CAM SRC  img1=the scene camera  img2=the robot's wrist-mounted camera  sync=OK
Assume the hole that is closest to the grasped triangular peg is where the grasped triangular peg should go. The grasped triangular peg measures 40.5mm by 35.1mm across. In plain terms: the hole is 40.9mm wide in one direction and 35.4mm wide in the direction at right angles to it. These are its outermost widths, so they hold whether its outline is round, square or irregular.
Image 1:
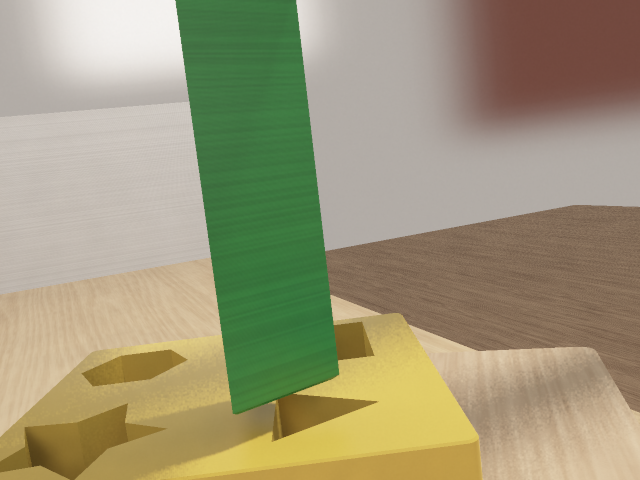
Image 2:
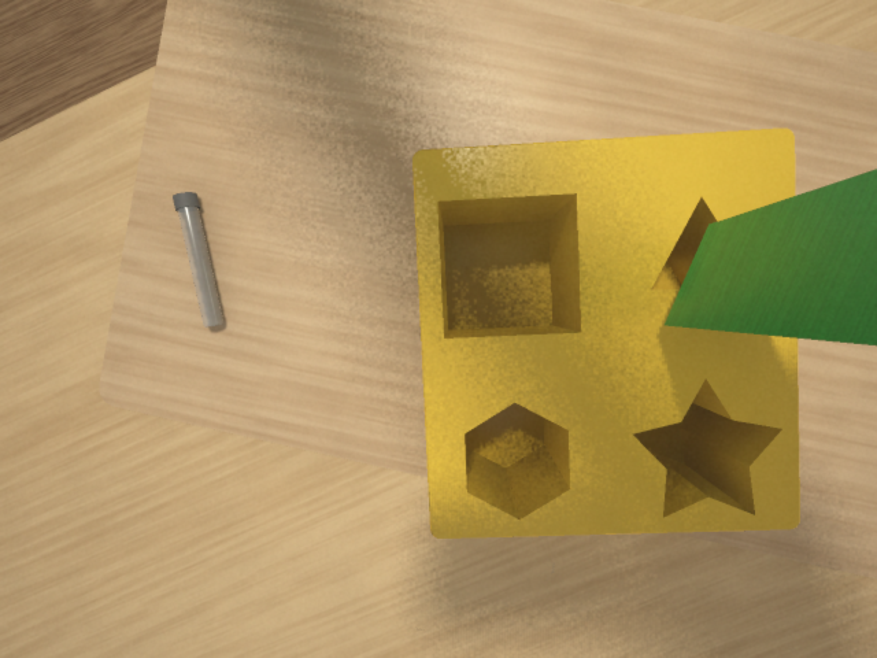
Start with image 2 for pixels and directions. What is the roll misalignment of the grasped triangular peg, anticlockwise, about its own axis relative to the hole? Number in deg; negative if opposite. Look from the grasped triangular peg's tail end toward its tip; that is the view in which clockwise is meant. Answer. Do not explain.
5
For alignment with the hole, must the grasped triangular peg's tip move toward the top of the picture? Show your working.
Tip at (714, 287), hole at (703, 257)
Gap along the axis ≈ 9.2 mm
Pushed straight in, it lands at (702, 288)
Its miss has a component of 30.6 px toward the bottom of the picture
Scale that way ≈ 2.57 px/mm
Offset = 30.6 / 2.57 = 11.9 mm
Answer: Yes
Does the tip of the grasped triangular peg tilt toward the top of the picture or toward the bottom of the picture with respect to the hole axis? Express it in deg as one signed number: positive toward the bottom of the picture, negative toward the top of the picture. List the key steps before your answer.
Tip at (714, 287)
50 mm back along its center line: (798, 281)
If it were straight, that would be at (798, 282)
The difference has a component of 1.2 px toward the top of the picture
At about 3.58 px/mm, that's 1.2 / 3.58 = 0.3 mm
Its tail end leans asin(0.3 / 50) = 0° that way
Answer: 0
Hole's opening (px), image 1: (309, 410)
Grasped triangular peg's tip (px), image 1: (270, 388)
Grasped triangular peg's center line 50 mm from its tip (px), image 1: (250, 239)
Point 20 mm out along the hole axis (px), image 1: (302, 352)
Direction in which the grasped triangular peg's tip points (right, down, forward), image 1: [0.11, 0.98, 0.13]
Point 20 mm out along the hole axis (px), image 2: (728, 252)
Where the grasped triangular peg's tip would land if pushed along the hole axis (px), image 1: (273, 414)
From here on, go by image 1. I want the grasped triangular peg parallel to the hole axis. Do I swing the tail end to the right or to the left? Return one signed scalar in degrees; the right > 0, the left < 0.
0
